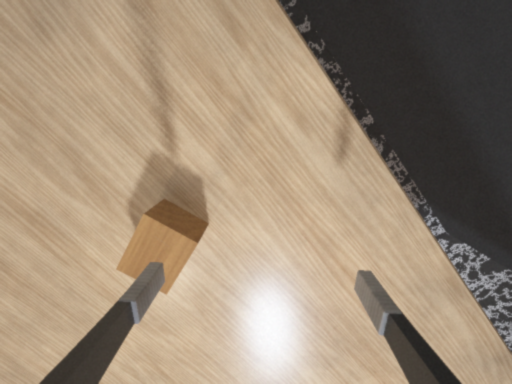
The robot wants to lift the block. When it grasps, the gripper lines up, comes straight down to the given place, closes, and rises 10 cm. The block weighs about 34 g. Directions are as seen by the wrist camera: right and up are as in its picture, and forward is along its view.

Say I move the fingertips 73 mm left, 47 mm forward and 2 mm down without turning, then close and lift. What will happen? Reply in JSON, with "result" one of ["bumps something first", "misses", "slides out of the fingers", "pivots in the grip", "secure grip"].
{"result": "secure grip"}

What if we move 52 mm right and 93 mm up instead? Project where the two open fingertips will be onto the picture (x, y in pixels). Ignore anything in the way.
[256, 107] and [450, 111]

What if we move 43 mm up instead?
[164, 195] and [355, 201]

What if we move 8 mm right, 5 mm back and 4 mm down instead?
[174, 282] and [373, 291]

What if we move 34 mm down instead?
[164, 331] and [355, 340]

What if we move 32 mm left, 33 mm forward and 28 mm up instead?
[138, 217] and [288, 222]

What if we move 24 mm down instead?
[164, 314] and [355, 323]

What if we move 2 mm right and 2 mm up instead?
[167, 268] and [358, 276]
